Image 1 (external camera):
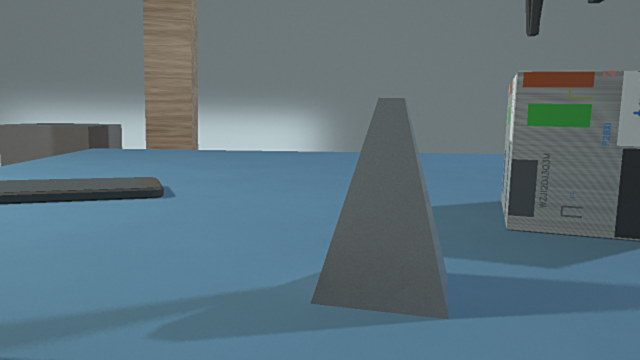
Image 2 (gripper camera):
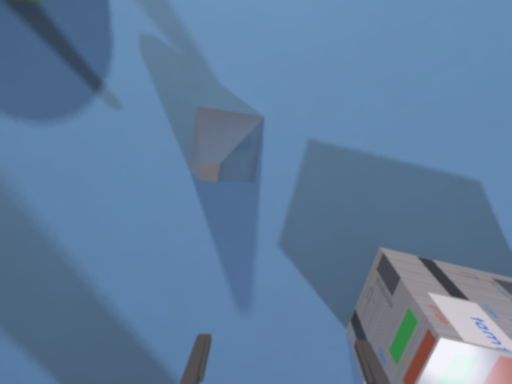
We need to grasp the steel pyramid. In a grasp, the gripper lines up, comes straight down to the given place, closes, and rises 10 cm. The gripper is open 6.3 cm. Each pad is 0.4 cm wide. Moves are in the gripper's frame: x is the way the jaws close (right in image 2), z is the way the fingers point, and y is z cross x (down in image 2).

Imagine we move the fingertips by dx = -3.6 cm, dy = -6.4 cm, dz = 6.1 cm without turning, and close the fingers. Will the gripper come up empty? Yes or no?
No

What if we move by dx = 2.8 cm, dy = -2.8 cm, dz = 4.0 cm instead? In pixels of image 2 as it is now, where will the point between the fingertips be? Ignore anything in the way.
[334, 243]

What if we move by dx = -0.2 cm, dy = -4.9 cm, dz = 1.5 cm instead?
[281, 224]

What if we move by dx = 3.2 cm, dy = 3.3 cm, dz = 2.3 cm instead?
[337, 361]

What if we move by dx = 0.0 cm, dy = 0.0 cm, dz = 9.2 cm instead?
[276, 243]

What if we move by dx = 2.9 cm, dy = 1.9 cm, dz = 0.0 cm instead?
[343, 376]

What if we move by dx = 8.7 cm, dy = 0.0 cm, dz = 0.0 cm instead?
[482, 348]

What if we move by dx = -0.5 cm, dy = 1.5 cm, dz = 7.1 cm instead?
[269, 278]
